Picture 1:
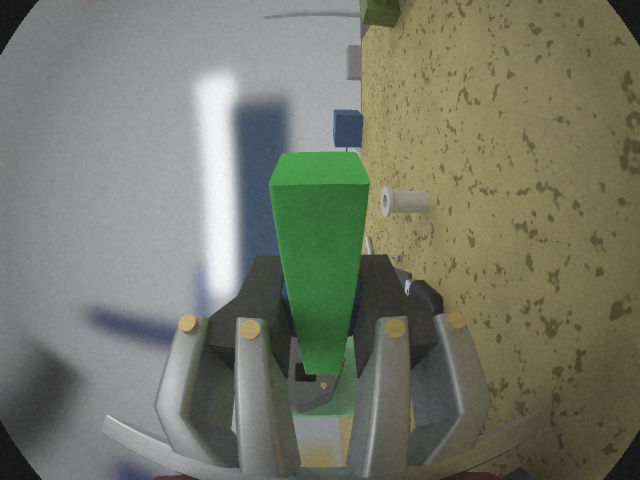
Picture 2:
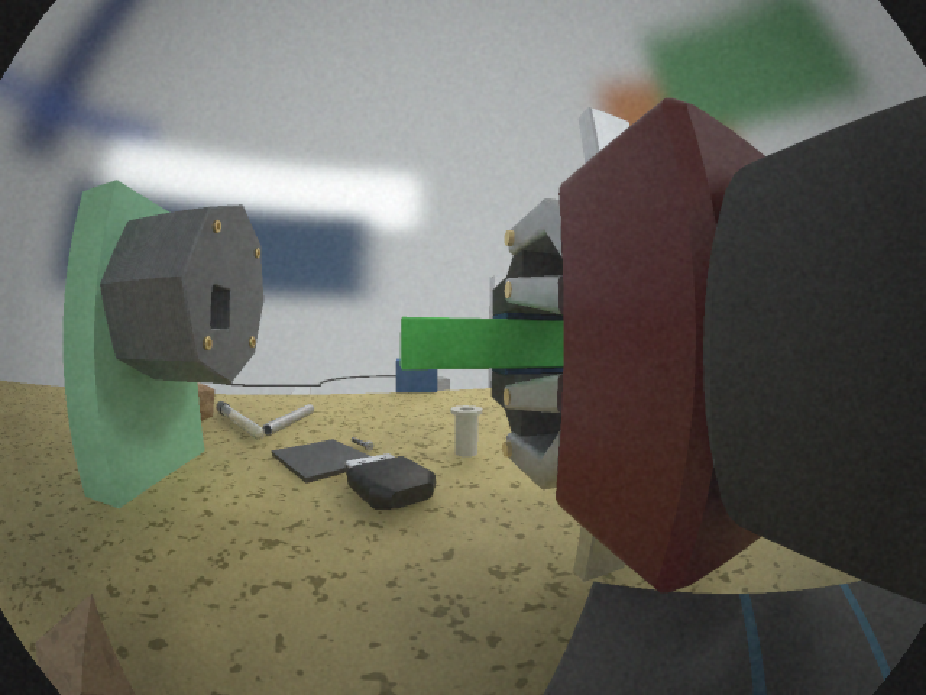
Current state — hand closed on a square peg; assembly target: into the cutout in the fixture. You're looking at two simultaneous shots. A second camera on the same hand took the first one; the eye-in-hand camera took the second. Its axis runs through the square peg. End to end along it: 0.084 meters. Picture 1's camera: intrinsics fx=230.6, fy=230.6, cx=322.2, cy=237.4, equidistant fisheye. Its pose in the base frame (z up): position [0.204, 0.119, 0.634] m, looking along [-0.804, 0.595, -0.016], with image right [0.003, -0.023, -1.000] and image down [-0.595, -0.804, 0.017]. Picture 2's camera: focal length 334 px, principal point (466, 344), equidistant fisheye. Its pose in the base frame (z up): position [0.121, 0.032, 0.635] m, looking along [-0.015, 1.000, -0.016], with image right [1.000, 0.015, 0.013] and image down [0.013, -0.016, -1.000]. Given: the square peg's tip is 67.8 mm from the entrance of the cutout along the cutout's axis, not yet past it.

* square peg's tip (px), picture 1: (322, 358)
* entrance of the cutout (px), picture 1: (305, 371)
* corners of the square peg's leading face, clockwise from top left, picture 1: (306, 344), (339, 343), (340, 374), (305, 374)
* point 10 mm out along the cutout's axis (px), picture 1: (305, 367)
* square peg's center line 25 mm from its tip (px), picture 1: (322, 334)
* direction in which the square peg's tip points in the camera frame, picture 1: [0.01, 0.77, 0.63]
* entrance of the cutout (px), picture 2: (221, 308)
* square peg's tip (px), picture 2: (401, 343)
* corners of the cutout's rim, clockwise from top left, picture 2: (212, 284), (231, 290), (229, 329), (210, 328)
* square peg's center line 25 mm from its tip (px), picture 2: (481, 343)
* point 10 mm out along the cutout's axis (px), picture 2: (244, 307)
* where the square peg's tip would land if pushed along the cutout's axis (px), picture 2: (200, 341)
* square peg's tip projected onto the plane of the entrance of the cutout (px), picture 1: (323, 390)
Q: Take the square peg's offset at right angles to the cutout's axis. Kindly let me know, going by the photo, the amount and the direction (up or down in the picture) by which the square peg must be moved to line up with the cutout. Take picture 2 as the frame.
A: Up, 11.2 mm
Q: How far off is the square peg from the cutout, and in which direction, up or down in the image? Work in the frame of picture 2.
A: 11.2 mm down
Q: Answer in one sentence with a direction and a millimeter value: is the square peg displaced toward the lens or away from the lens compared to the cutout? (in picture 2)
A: It is displaced 15.0 mm toward the lens.
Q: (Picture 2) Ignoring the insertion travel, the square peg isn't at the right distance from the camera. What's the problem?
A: It's too close to the camera.
